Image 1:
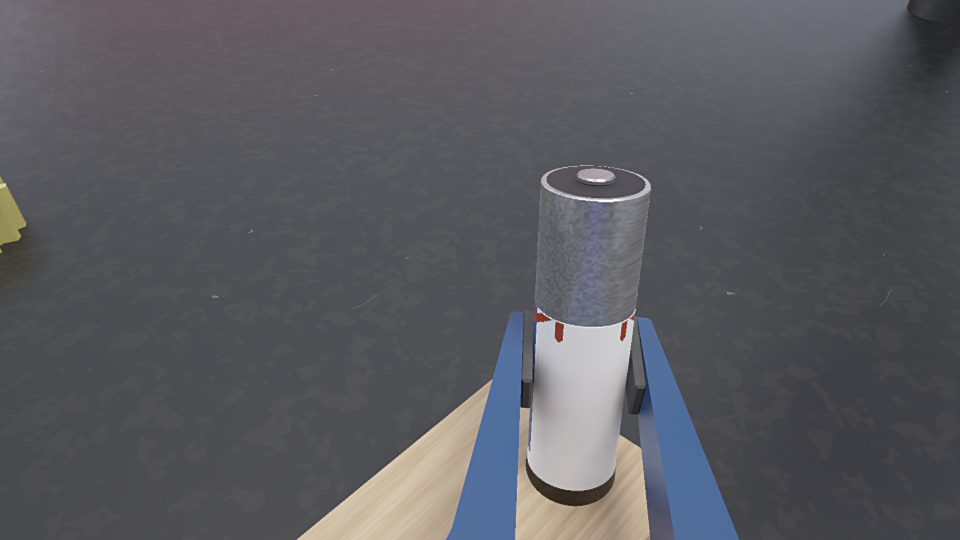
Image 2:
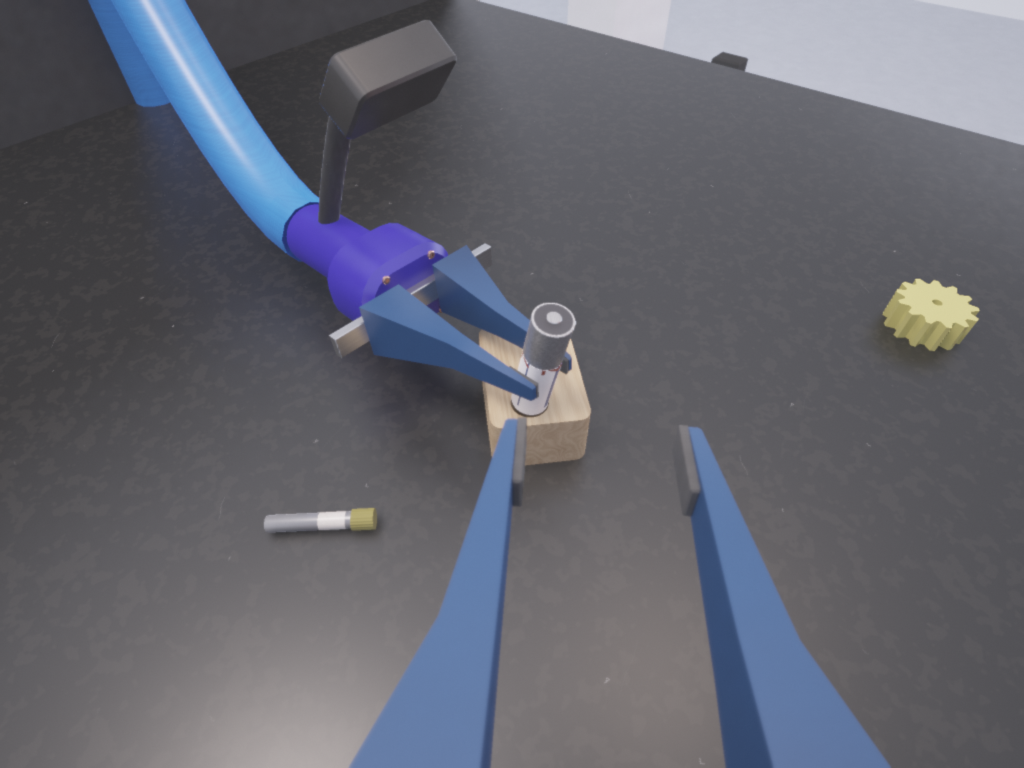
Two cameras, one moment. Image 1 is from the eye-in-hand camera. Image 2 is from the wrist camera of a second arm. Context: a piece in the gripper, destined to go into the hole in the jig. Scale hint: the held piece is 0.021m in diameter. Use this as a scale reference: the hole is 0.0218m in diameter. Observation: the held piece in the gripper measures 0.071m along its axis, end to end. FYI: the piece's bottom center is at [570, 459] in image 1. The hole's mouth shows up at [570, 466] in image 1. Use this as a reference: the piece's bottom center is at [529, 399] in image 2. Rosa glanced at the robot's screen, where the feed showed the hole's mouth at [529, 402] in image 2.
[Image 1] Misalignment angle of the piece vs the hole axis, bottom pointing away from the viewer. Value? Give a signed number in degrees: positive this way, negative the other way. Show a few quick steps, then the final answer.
Bottom at [570, 459]
50 mm back along its center line: [587, 273]
If it were straight, that would be at [591, 299]
The difference has a component of 29.1 px away from the viewer
At about 3.09 px/mm, that's 29.1 / 3.09 = 9.4 mm
Its top leans asin(9.4 / 50) = 11° that way, so its bottom points toward the viewer
Answer: -11
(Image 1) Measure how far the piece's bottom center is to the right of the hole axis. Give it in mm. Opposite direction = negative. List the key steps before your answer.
Bottom at [570, 459], hole at [570, 466]
Gap along the axis ≈ 2.8 mm
Pushed straight in, it lands at [570, 466]
Its miss has a component of 0.3 px to the left
Scale that way ≈ 4.18 px/mm
Offset = 0.3 / 4.18 = 0.1 mm
Answer: -0.1
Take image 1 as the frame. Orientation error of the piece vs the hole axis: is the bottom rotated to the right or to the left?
Right
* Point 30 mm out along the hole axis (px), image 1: [581, 381]
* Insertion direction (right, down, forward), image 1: [0.00, 0.79, 0.61]
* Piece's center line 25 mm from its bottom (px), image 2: [537, 374]
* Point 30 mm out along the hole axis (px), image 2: [530, 366]
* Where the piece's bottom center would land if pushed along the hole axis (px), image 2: [529, 402]
